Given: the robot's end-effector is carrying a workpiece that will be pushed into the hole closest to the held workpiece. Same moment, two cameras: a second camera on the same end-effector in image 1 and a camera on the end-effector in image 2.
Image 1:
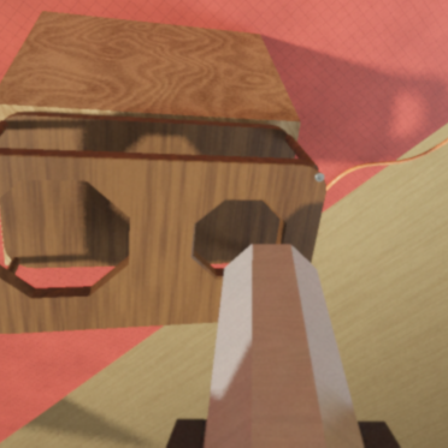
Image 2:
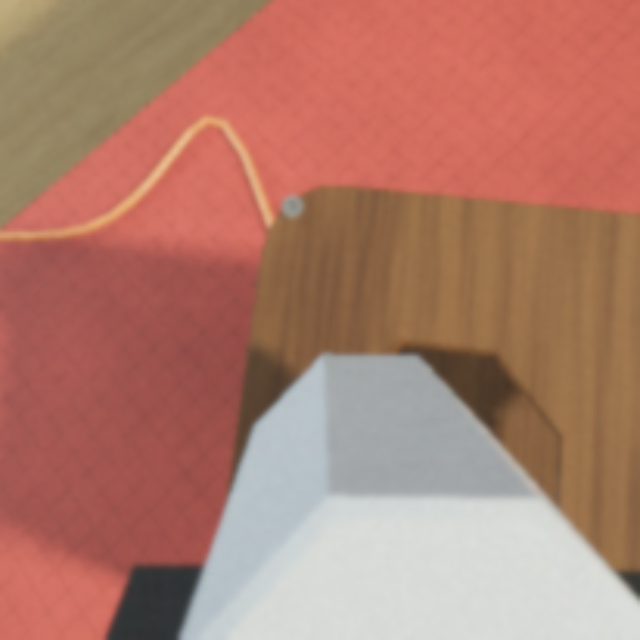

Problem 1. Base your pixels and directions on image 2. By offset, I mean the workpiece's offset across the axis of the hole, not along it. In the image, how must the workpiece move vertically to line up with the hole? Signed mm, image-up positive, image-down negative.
-1 mm
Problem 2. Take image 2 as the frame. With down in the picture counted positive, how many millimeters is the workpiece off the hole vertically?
-1 mm
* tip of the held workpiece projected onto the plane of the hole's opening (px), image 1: (253, 240)
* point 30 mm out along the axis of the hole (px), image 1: (252, 281)
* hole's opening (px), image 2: (437, 473)
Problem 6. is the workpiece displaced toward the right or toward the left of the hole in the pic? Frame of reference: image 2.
toward the left
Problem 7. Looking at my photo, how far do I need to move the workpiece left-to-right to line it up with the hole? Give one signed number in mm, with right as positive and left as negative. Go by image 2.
+7 mm
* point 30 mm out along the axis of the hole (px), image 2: (415, 486)
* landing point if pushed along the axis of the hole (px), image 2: (398, 466)
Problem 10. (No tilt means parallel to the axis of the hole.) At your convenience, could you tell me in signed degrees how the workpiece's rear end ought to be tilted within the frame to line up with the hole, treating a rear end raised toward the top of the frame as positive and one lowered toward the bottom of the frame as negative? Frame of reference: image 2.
+7°
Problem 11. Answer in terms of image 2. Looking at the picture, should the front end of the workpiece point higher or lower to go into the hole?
lower
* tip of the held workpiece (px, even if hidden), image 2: (370, 479)
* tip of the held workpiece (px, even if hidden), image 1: (270, 283)
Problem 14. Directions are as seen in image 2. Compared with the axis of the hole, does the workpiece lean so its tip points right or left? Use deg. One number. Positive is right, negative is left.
-12
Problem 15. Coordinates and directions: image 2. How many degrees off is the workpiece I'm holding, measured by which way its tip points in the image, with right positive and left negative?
-12°
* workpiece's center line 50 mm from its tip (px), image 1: (276, 378)
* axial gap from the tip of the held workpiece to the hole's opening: 31 mm
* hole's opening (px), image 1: (239, 240)
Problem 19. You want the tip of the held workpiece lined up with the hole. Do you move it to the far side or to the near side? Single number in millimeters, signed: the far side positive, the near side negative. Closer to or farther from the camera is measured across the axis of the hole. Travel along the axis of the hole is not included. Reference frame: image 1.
-3
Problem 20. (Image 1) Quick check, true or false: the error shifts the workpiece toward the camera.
False
